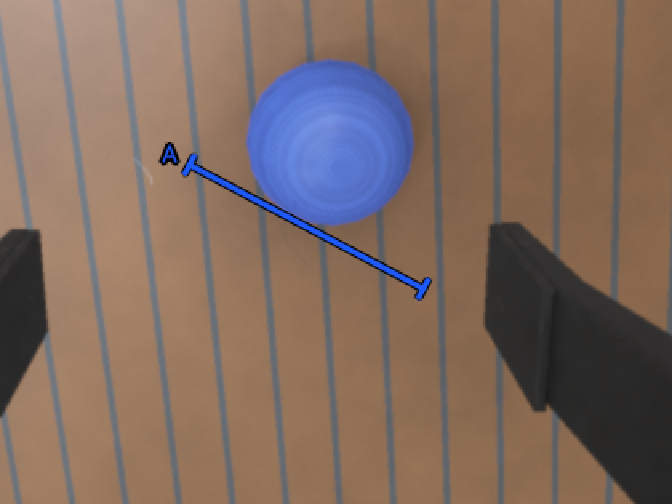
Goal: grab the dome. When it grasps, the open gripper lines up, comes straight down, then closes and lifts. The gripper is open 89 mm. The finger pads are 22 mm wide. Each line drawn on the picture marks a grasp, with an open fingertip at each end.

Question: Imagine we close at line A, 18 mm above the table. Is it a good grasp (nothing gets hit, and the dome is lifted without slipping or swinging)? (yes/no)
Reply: no
